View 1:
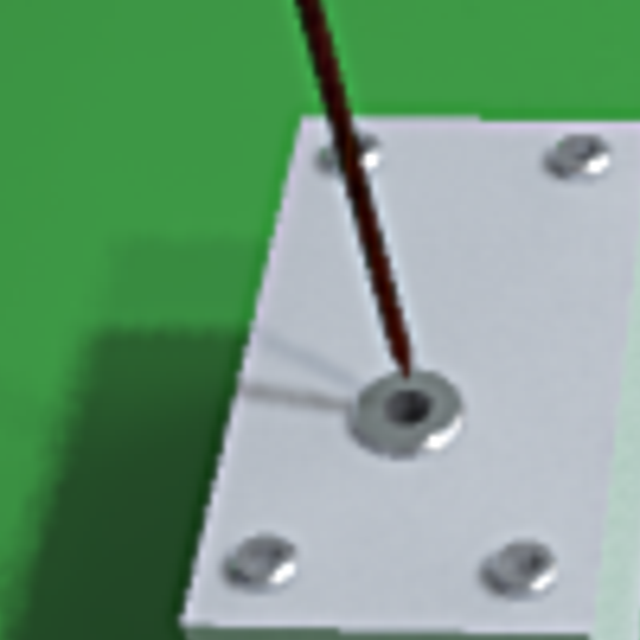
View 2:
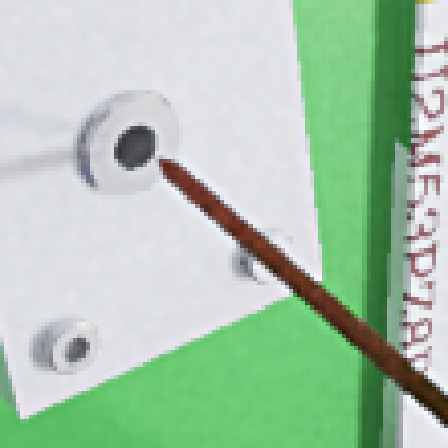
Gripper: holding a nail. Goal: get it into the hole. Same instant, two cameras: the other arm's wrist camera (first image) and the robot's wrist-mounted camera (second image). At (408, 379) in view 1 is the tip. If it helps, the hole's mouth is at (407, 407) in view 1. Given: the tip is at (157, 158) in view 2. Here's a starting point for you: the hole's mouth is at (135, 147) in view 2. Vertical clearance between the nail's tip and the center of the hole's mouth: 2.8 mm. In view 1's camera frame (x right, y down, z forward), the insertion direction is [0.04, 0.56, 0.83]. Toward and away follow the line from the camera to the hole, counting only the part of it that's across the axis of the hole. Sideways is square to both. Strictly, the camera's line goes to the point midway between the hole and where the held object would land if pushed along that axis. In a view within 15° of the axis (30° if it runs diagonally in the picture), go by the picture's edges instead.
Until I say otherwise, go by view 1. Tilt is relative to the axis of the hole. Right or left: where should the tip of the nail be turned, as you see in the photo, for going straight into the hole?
left
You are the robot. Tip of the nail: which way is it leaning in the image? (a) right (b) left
a
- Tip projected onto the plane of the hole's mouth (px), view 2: (139, 143)
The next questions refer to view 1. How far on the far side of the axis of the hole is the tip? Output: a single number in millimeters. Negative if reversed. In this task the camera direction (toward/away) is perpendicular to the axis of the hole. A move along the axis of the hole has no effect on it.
0
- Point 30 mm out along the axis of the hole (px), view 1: (345, 97)
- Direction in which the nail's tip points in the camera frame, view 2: [-0.52, -0.46, 0.72]
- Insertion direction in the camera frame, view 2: [-0.58, -0.49, 0.65]
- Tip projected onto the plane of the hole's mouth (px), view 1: (413, 405)
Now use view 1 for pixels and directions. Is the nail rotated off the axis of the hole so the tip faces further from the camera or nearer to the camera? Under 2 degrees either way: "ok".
Nearer
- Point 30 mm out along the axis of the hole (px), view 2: (345, 320)
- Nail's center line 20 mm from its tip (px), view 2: (275, 260)
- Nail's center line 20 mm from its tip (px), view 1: (351, 164)
